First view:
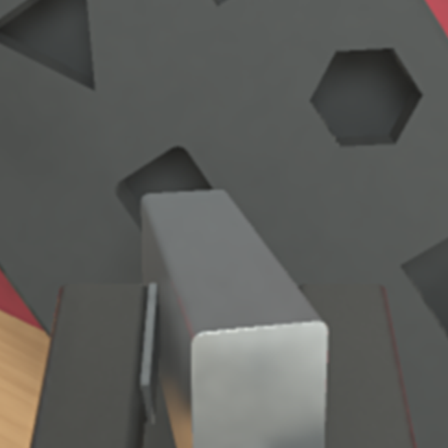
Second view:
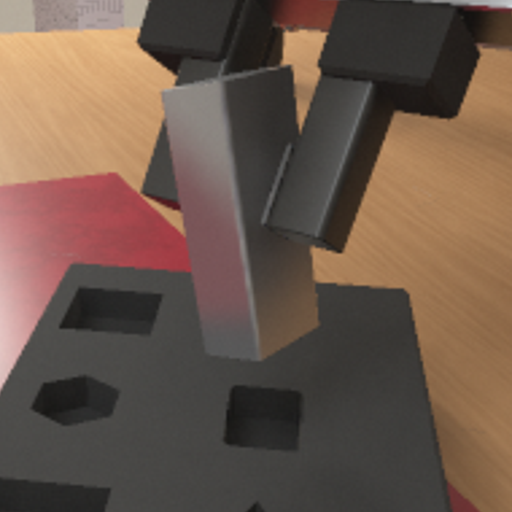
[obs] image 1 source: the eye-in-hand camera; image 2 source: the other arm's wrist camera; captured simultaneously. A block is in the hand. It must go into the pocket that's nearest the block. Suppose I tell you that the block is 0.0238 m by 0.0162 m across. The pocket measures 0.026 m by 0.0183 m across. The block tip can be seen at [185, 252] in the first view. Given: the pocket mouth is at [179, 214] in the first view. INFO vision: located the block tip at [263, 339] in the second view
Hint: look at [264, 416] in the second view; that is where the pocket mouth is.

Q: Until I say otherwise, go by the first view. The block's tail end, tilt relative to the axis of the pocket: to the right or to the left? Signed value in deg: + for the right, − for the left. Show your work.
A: Tip at [185, 252]
50 mm back along its center line: [250, 400]
If it were straight, that would be at [137, 398]
The difference has a component of 107.7 px to the right
At about 8.15 px/mm, that's 107.7 / 8.15 = 13.2 mm
Its tail end leans asin(13.2 / 50) = 15° that way, so its tip points to the left
Final answer: +15
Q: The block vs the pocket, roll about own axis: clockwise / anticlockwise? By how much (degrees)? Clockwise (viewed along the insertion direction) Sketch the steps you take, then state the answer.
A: Across its tip, its midline runs from [142, 256] to [227, 249]
Matched to the pocket, that would run from [149, 278] to [220, 227]
So it's rolled about 34° clockwise
Final answer: 34° clockwise
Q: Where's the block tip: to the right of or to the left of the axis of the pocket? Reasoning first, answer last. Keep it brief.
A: Tip at [185, 252], pocket at [179, 214]
Gap along the axis ≈ 19.2 mm
Pushed straight in, it lands at [195, 220]
Its miss has a component of 16.9 px to the right
Scale that way ≈ 4.69 px/mm
Offset = 16.9 / 4.69 = 3.6 mm
Final answer: Right
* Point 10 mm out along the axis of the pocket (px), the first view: [173, 229]
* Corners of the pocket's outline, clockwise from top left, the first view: [110, 187], [181, 141], [249, 242], [178, 285]
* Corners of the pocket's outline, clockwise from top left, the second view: [230, 384], [303, 391], [301, 452], [221, 445]
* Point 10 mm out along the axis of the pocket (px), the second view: [268, 381]
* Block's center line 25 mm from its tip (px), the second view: [247, 228]
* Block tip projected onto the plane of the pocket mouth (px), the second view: [256, 409]
